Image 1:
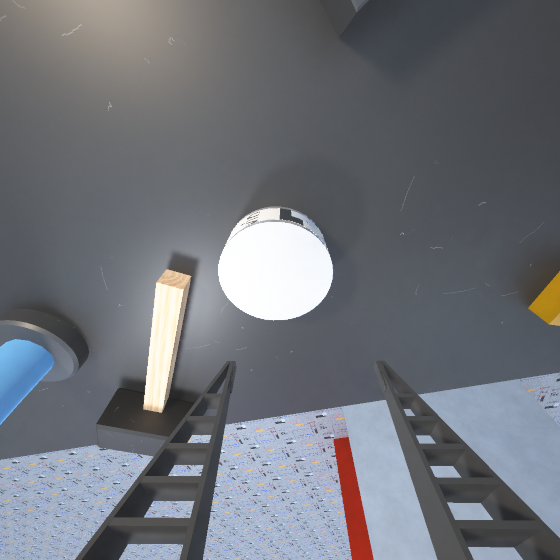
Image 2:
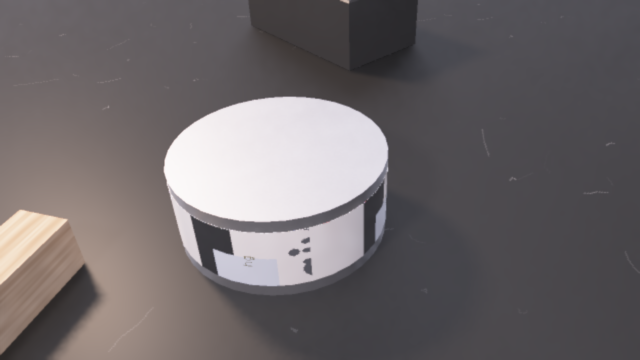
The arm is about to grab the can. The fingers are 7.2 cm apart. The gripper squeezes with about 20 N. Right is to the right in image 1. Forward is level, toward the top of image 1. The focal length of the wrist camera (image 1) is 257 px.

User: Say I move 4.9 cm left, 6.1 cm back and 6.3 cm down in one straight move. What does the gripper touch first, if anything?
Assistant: Nothing

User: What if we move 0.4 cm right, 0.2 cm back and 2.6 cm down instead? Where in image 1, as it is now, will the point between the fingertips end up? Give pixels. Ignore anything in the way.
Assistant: (308, 331)

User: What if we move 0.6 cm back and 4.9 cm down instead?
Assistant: (299, 312)

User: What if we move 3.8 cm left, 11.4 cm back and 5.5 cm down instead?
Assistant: (254, 397)

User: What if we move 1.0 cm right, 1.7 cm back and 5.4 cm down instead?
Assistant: (311, 319)
